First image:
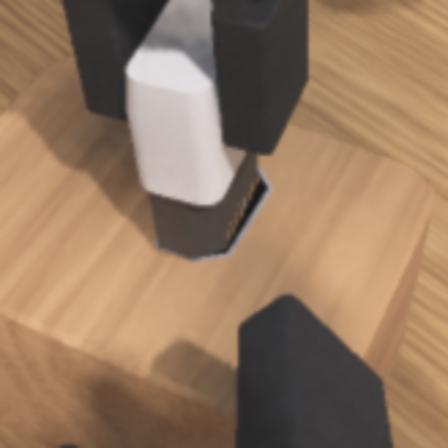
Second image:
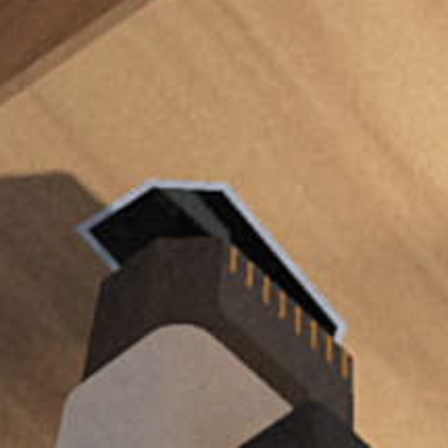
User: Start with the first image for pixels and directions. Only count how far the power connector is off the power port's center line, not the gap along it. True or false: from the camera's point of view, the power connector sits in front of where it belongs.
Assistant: True
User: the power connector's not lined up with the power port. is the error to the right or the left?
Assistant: to the left
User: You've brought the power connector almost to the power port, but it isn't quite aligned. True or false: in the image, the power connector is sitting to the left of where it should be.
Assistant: True
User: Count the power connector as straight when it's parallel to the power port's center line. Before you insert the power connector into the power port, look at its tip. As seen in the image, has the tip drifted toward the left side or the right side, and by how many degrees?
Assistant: The right side, 3.4 degrees
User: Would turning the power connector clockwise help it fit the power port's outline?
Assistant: Yes.
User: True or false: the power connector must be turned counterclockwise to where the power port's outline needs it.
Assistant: False
